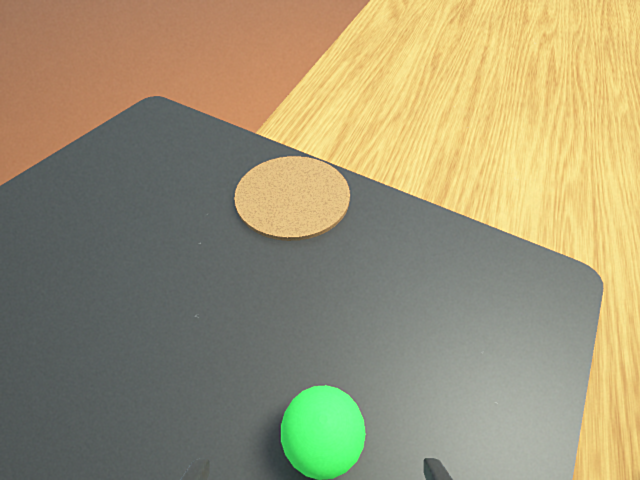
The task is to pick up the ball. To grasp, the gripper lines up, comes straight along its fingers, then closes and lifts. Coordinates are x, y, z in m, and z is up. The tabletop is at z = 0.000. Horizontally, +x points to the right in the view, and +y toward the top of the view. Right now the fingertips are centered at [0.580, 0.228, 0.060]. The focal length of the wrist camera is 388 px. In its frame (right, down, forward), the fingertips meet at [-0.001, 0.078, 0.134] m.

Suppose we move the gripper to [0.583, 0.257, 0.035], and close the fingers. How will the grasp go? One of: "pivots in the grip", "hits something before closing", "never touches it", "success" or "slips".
slips

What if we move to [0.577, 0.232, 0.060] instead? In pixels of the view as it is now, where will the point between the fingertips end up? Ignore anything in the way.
[308, 453]

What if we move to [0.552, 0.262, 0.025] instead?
[256, 396]

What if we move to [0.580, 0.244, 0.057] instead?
[316, 419]

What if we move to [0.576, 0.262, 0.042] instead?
[307, 384]

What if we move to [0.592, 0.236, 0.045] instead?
[347, 448]

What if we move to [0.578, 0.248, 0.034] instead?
[310, 423]
